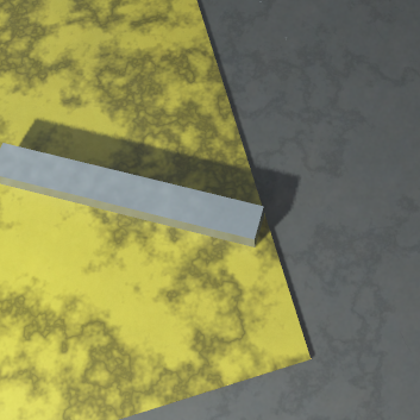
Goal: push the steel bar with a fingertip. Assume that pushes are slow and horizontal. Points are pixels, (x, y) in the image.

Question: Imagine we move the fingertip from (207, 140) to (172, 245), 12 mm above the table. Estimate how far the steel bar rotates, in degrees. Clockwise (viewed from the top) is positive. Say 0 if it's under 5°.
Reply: 29

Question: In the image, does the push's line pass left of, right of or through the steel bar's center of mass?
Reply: Right of it

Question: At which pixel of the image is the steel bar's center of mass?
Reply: (127, 194)

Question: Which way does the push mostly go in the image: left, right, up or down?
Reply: down
